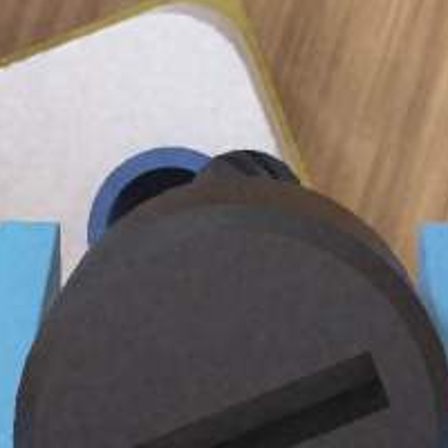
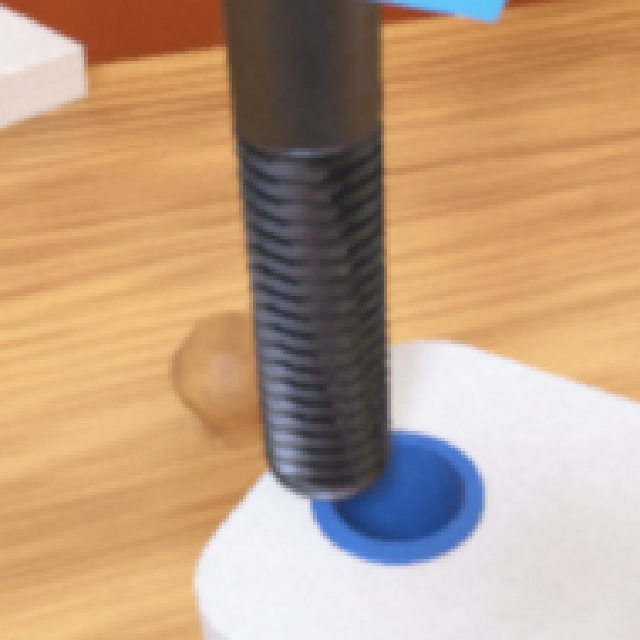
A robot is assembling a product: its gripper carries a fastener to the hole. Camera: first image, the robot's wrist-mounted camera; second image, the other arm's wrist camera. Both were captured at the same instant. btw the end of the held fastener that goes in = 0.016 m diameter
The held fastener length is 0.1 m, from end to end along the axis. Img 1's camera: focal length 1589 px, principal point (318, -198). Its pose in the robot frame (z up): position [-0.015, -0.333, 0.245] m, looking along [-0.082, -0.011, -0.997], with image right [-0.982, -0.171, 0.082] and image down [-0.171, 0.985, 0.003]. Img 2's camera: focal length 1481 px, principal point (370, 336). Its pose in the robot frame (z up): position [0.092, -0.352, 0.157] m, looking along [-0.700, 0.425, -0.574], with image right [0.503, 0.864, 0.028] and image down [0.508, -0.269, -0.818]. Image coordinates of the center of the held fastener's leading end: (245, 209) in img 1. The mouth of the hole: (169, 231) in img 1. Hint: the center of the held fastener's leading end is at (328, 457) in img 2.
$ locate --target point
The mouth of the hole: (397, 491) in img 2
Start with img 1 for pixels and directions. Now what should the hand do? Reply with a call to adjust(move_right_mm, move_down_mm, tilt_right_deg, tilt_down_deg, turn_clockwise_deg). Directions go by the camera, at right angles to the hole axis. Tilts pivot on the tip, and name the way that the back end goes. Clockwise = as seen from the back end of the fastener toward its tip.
adjust(-9.9, 2.8, 0, 0, 0)

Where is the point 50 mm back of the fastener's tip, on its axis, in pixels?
(242, 286)

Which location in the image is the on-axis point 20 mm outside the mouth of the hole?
(161, 260)

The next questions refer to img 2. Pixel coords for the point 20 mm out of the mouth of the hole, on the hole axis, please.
(394, 368)

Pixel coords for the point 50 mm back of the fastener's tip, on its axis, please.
(307, 113)

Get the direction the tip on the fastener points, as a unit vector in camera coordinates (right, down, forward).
[0.02, 0.76, 0.65]

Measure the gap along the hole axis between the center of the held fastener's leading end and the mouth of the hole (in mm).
0.2 mm

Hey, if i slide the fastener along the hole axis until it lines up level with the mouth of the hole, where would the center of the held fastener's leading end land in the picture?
(328, 458)

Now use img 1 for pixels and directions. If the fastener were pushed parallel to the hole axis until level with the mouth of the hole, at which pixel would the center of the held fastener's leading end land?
(245, 208)
